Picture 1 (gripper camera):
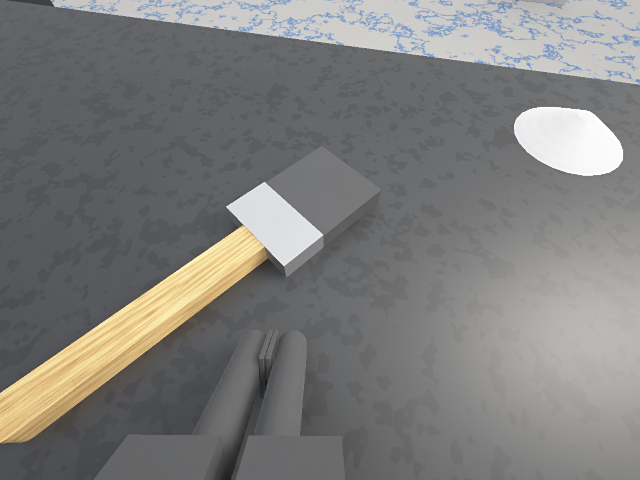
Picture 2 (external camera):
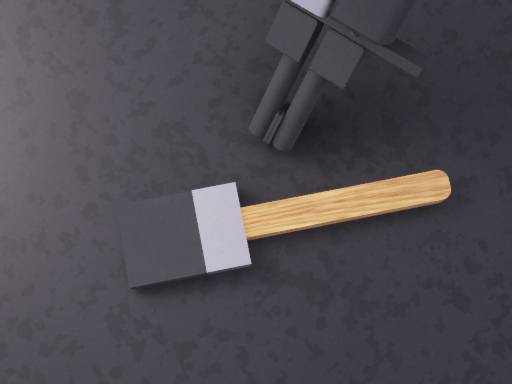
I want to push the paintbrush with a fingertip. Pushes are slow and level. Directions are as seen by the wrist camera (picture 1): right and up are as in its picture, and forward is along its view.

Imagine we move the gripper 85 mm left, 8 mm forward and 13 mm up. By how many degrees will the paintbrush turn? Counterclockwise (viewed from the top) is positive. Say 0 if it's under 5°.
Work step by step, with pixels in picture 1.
The push goes from (274, 347) to (92, 311).
In picture 1, it goes mostly left.
The center of mass is at (248, 246).
The push's line passes below the center of mass.
Pushing left, below the center of mass, turns it clockwise.
Answer: -19

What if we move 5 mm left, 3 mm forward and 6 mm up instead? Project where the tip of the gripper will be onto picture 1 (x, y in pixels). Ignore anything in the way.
(263, 330)

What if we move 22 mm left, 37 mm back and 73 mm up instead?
(186, 154)
